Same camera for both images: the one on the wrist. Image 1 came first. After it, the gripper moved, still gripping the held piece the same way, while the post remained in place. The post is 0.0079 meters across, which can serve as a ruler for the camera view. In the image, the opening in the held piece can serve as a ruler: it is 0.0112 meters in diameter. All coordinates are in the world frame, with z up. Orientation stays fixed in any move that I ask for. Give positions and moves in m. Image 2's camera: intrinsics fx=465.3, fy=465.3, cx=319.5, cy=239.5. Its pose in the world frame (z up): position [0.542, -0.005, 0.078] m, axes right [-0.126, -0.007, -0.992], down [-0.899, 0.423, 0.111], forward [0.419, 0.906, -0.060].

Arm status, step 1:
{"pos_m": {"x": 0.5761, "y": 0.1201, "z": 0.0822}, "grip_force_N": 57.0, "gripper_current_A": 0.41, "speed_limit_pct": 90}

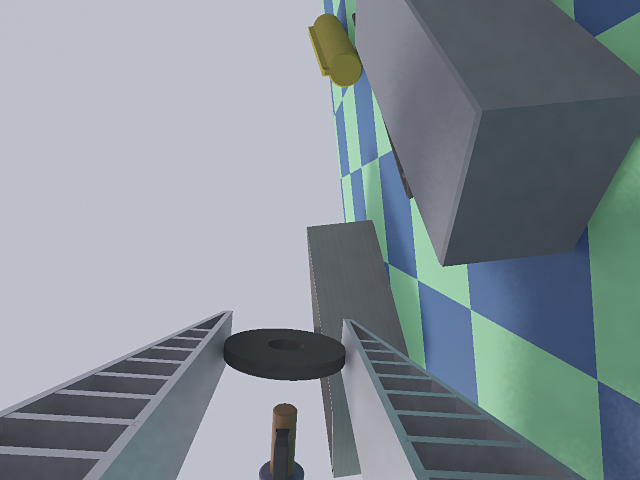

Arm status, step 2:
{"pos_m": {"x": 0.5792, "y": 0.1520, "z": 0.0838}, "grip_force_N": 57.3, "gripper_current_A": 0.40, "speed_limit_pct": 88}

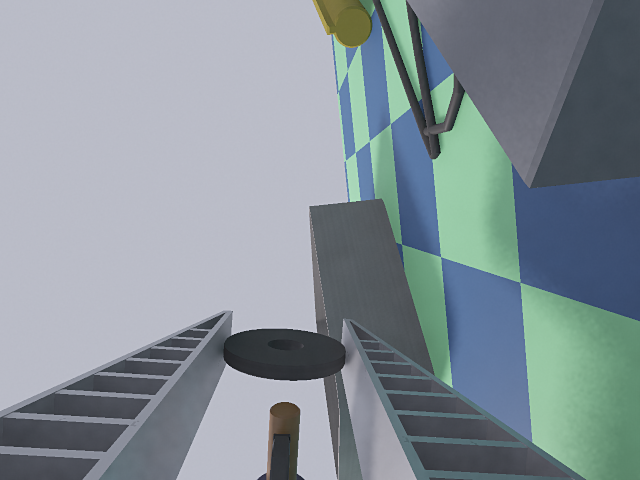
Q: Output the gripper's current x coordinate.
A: 0.5792 m
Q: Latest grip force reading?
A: 57.3 N
